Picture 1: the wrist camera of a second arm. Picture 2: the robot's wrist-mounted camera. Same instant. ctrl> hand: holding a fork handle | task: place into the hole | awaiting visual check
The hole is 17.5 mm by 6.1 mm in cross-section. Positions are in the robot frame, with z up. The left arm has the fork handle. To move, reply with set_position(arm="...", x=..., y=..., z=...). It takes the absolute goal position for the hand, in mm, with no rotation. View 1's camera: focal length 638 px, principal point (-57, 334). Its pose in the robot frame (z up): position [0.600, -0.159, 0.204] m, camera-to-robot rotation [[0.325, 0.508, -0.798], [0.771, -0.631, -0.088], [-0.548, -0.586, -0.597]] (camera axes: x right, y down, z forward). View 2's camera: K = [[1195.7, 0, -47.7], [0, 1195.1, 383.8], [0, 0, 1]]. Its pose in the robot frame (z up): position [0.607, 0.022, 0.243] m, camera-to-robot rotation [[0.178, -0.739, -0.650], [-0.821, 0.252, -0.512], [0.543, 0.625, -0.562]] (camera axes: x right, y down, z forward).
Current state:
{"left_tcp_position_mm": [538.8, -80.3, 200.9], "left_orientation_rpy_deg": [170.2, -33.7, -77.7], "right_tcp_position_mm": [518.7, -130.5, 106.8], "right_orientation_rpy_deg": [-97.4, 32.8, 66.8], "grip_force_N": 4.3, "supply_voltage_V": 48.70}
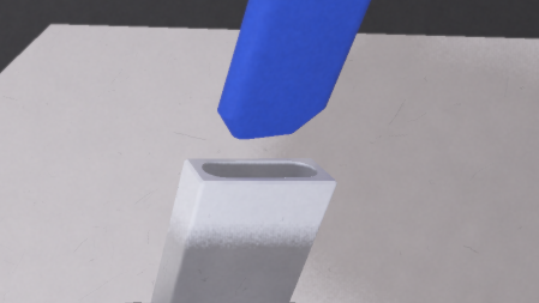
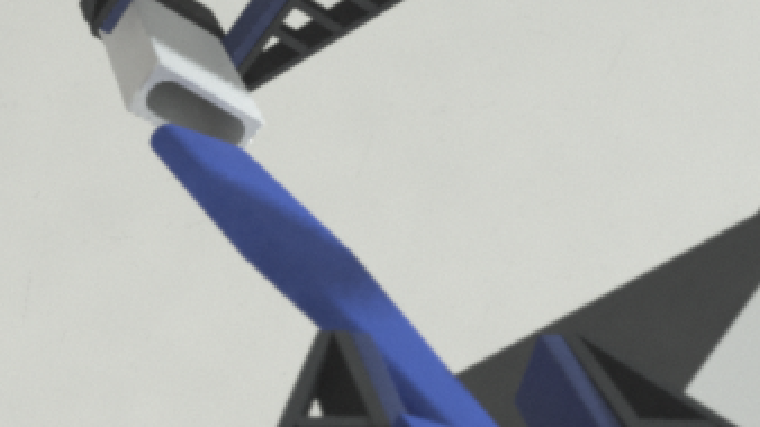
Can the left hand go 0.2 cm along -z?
set_position(arm="left", x=538.8, y=-80.3, z=198.9)
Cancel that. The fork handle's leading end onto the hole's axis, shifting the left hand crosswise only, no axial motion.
set_position(arm="left", x=541.1, y=-81.2, z=201.2)
